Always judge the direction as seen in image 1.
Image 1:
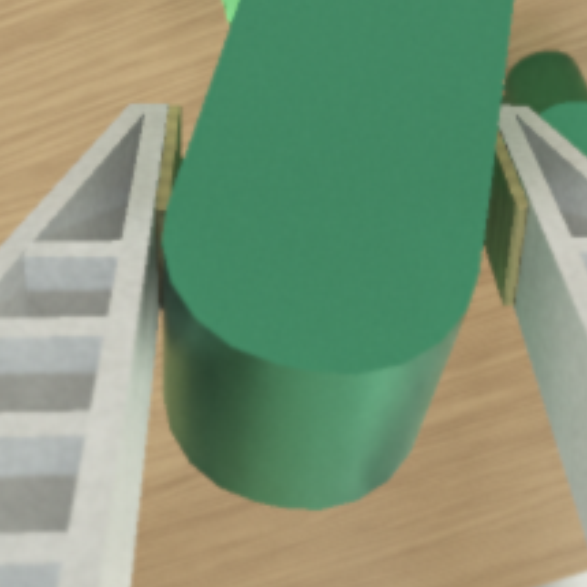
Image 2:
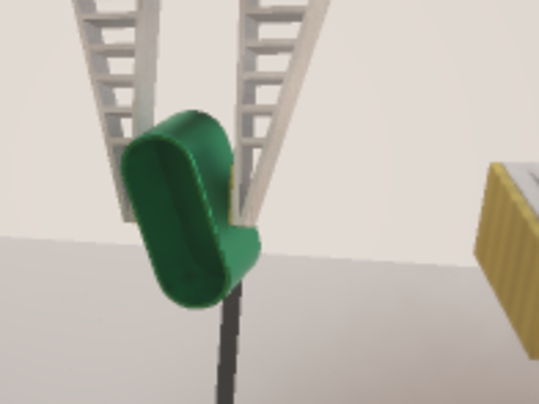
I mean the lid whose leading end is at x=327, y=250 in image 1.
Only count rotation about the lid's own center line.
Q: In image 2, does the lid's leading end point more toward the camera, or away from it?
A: toward

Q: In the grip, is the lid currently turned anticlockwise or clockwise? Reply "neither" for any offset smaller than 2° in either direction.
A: clockwise
